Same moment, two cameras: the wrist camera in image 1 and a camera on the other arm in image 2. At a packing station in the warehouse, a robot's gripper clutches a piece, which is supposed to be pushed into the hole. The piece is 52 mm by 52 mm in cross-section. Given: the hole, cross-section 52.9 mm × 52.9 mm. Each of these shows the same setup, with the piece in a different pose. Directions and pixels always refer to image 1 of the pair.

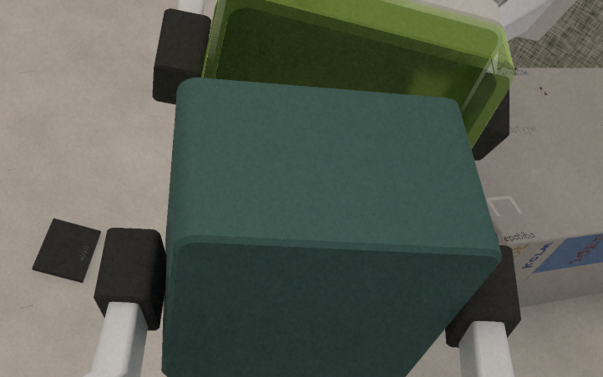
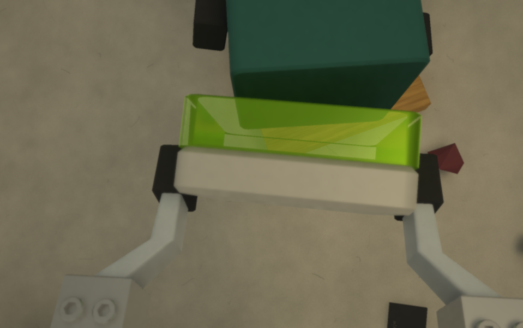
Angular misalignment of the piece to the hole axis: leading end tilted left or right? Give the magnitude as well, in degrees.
Left, 8 degrees
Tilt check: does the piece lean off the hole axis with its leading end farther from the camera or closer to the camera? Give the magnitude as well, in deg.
Closer, 8 degrees

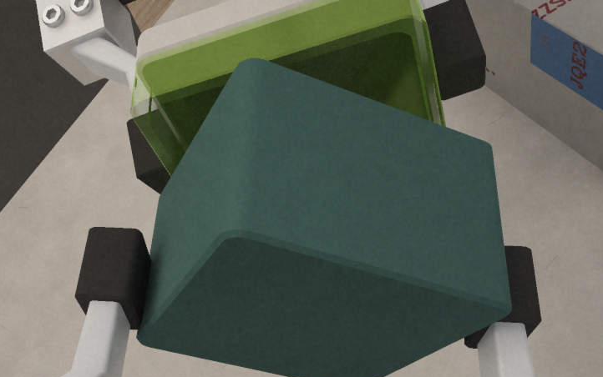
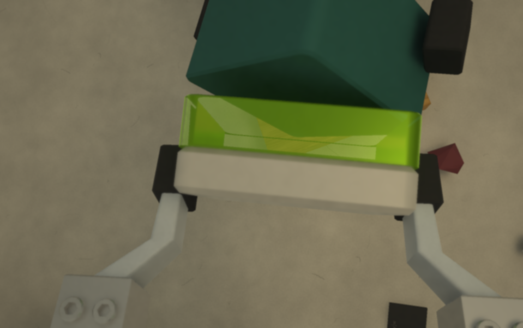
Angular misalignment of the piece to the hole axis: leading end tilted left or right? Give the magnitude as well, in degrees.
Right, 7 degrees
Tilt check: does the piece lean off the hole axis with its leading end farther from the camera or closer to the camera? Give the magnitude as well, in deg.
Closer, 8 degrees

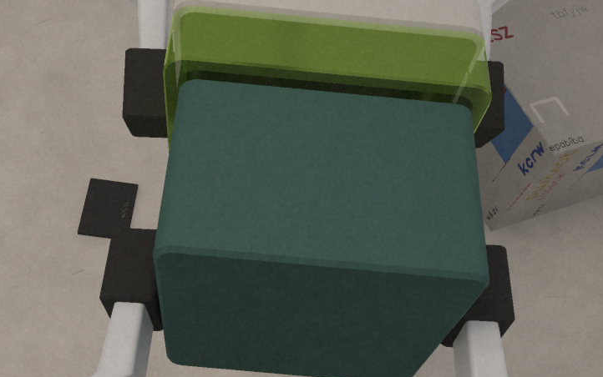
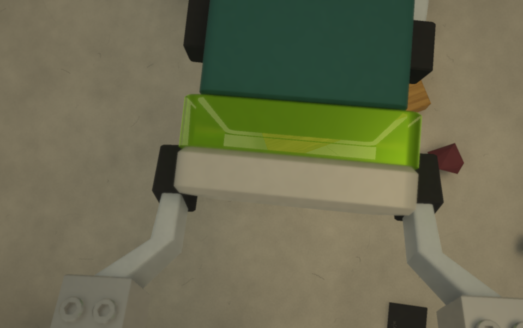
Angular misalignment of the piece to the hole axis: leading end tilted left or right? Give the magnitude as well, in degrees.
0 degrees
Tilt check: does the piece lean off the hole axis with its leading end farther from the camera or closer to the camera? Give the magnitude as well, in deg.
0 degrees

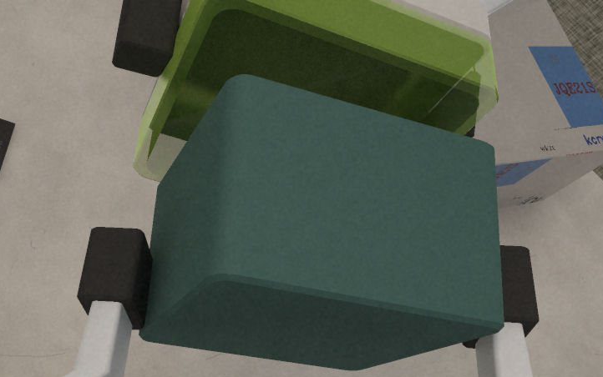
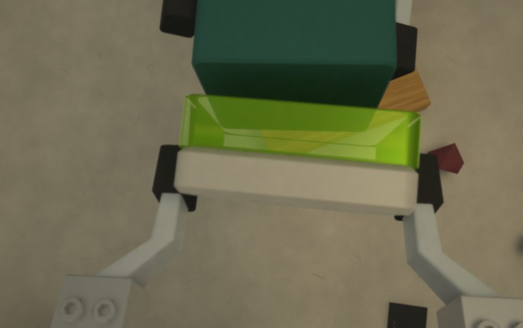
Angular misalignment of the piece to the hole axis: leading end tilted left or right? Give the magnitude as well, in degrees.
0 degrees
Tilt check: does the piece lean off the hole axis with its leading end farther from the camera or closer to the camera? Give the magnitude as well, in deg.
Closer, 9 degrees

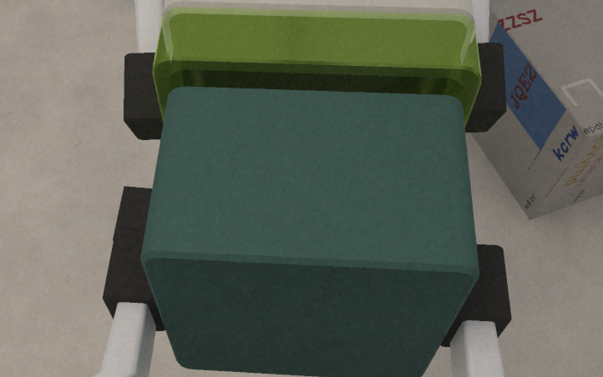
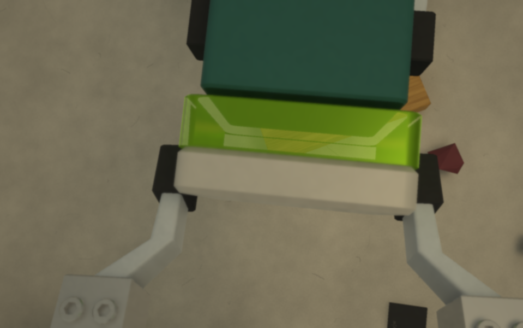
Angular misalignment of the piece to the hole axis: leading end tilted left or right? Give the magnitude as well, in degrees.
0 degrees
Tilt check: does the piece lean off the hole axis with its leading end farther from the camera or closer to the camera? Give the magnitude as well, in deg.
0 degrees

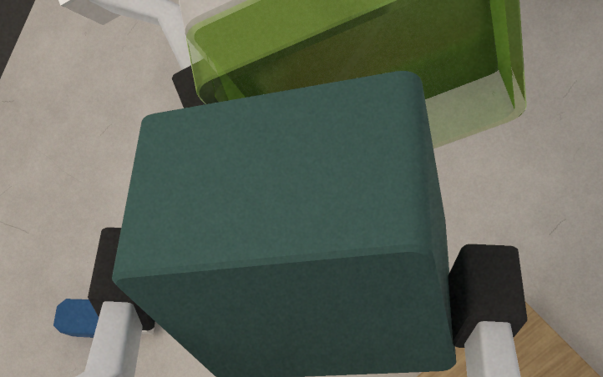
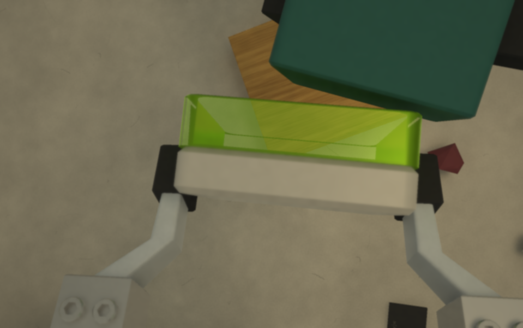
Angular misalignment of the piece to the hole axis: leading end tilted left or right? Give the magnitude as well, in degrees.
Right, 13 degrees
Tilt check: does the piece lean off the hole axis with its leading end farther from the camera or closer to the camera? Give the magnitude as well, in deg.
Farther, 11 degrees
